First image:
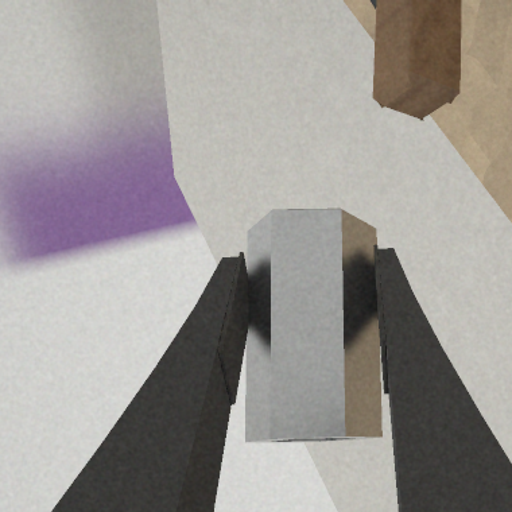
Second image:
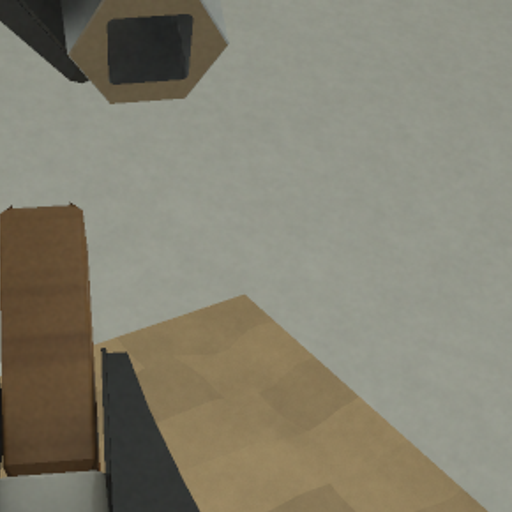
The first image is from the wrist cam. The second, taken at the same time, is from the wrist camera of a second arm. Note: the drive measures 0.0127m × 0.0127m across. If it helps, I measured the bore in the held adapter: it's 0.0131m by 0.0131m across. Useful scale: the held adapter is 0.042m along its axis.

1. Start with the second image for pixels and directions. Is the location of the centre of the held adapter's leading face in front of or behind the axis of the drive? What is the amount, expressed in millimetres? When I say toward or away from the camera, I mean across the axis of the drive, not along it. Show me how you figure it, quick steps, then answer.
The second image: leading end at [149, 50], drive at [44, 222]
The first image: leading end at [312, 228], drive at [415, 104]
Let g be the gap along the axis, d the offset away from the second image's camera, and s the offset to the right in the second image
s ≈ 18.2 mm
In the second image it looks 26.1 mm out along the axis: 0.83 g - 0.56 d + 0.04 s = 26.1
In the first image it looks 24.1 mm out along the axis: 0.88 g + 0.25 d + 0.39 s = 24.1
Solving: g = 22.7 mm, d = -11.7 mm
Answer: In front, 11.7 mm
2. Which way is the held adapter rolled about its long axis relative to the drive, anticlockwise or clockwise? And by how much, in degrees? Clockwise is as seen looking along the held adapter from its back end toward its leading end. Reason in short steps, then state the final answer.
Across its leading end, its midline runs from [72, 56] to [224, 45]
Matched to the drive, that would run from [73, 57] to [225, 43]
So it's rolled about 2° anticlockwise
Answer: Anticlockwise, 2 degrees
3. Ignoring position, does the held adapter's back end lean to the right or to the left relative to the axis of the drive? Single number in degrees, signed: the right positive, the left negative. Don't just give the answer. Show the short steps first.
Leading end at [149, 50]
10 mm back along its center line: [141, 4]
If it were straight, that would be at [144, 2]
The difference has a component of 3.5 px to the left
At about 6.22 px/mm, that's 3.5 / 6.22 = 0.6 mm
Its back end leans asin(0.6 / 10) = 3° that way, so its leading end points to the right
Answer: -3
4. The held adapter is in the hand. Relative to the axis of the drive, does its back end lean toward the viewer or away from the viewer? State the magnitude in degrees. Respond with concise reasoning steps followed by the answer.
Leading end at [149, 50]
10 mm back along its center line: [141, 4]
If it were straight, that would be at [144, 2]
The difference has a component of 2.0 px away from the viewer
At about 5.01 px/mm, that's 2.0 / 5.01 = 0.4 mm
Its back end leans asin(0.4 / 10) = 2° that way, so its leading end points toward the viewer
Answer: Away, 2 degrees
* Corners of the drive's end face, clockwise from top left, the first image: [378, 107], [408, 84], [453, 102], [422, 122]
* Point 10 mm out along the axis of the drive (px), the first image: [414, 153]
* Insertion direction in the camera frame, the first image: [0.03, -0.98, 0.17]
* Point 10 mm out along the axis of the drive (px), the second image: [42, 170]
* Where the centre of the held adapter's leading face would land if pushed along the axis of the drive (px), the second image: [161, 170]
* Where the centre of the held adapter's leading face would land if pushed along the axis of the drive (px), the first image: [318, 122]
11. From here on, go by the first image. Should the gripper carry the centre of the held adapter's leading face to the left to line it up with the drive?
No
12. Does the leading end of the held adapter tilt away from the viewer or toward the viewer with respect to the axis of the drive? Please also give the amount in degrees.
Away, 2 degrees
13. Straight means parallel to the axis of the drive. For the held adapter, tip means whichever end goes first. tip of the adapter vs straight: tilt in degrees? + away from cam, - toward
+2°
